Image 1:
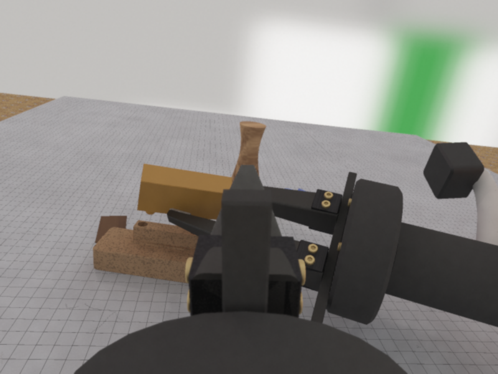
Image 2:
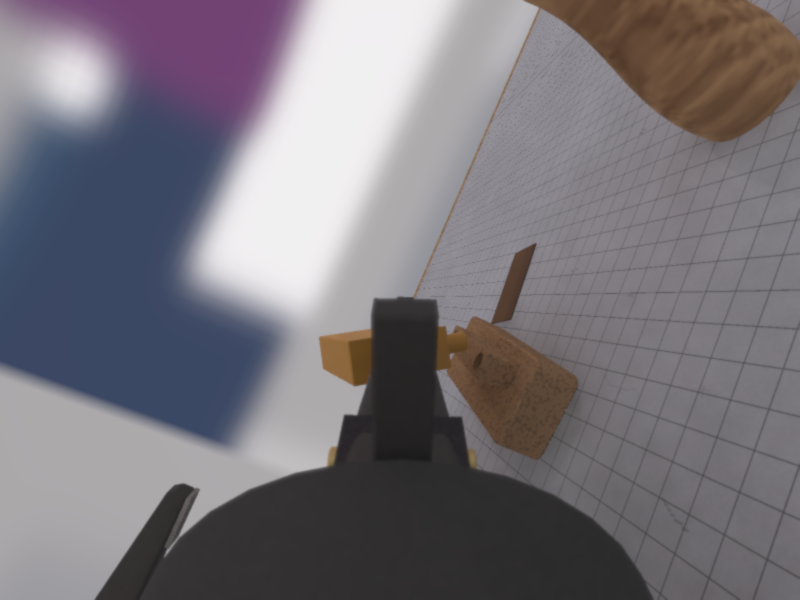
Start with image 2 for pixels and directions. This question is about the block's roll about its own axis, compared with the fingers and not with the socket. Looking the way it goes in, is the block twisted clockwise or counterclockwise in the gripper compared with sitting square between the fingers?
It's twisted counterclockwise in the gripper.

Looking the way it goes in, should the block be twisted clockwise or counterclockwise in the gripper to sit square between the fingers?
It should be twisted clockwise in the gripper.

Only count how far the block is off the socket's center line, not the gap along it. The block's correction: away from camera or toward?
Away from the camera.

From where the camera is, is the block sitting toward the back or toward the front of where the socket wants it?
front

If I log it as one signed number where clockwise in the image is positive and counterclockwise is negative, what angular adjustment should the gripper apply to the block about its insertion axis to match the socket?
14°

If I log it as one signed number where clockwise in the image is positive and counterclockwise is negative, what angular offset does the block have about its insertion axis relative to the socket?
-14°

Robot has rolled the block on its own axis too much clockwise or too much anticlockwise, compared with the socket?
anticlockwise

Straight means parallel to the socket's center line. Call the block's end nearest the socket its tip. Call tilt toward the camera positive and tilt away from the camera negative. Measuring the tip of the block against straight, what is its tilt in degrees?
-11°

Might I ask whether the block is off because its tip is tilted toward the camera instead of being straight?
No

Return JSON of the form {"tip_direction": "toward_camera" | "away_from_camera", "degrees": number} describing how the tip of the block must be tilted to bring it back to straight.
{"tip_direction": "toward_camera", "degrees": 11}

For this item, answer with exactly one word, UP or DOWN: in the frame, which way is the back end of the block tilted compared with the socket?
DOWN

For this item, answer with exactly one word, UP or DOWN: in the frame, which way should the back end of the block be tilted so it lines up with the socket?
UP

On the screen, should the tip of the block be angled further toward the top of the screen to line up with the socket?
No
